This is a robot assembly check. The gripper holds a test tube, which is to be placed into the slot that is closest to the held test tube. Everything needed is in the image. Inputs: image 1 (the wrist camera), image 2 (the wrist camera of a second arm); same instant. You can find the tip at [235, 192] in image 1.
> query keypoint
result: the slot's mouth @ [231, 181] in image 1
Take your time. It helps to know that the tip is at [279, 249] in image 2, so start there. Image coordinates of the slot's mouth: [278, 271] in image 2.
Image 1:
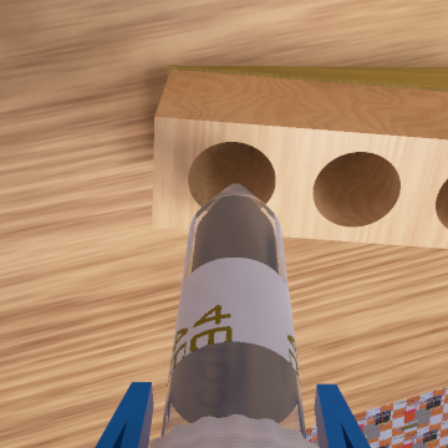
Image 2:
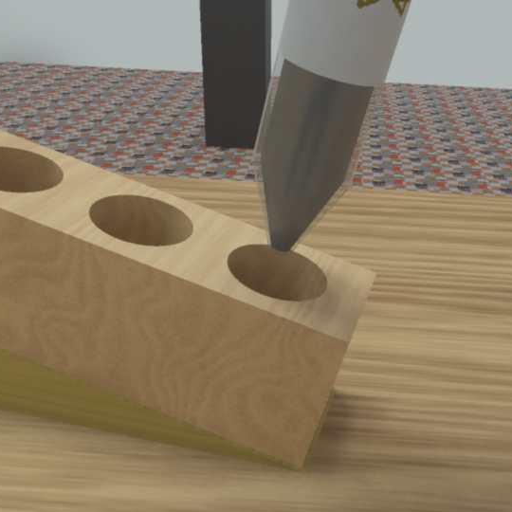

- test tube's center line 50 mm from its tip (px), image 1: [234, 312]
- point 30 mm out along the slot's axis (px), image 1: [230, 239]
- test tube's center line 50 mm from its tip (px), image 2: [336, 48]
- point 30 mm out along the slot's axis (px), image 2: [308, 164]
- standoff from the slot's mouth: 6.2 mm
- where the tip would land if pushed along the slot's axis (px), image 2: [273, 269]
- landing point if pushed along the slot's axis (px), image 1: [235, 181]
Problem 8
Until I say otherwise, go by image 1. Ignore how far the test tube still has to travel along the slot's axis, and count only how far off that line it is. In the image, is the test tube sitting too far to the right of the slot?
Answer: Yes
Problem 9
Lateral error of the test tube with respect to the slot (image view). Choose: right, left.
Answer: Right
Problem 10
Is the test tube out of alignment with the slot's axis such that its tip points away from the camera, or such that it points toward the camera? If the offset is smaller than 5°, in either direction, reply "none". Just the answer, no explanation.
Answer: none
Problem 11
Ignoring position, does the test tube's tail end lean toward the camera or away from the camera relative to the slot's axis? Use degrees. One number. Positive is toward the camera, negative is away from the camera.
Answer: 0
